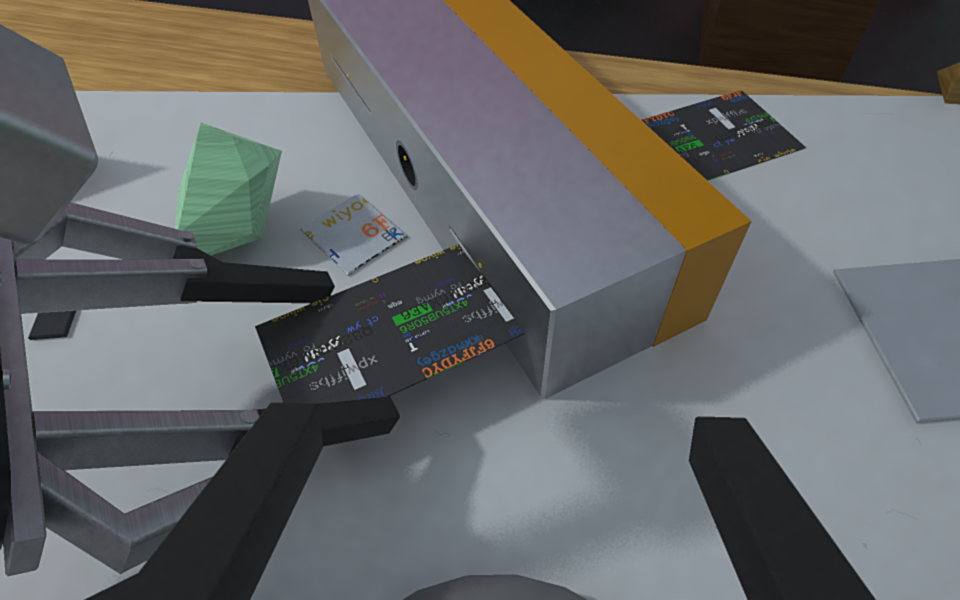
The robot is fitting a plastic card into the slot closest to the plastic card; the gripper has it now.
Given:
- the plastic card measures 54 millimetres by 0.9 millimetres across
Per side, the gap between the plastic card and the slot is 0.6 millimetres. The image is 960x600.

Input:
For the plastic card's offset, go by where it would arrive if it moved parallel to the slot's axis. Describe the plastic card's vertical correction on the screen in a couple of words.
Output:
Move it up
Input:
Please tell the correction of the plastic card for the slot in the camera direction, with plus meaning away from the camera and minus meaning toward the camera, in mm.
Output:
+4.6 mm
